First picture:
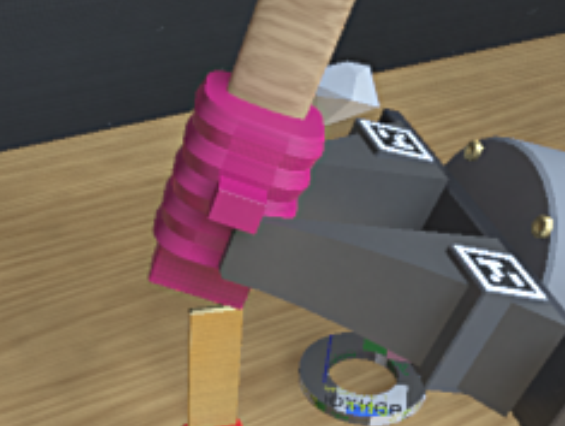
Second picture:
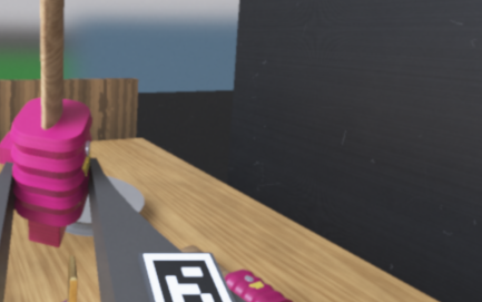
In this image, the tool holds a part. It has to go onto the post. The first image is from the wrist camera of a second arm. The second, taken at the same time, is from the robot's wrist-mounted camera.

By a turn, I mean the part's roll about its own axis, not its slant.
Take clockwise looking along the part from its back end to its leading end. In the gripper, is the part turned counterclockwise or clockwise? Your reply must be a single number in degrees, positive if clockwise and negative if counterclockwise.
17
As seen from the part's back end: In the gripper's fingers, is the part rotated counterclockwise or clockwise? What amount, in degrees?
clockwise, 17°
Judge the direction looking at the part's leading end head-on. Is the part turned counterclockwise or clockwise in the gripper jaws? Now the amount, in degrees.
counterclockwise, 17°
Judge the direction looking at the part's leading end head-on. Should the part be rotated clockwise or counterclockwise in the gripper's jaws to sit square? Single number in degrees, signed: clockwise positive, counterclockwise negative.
17
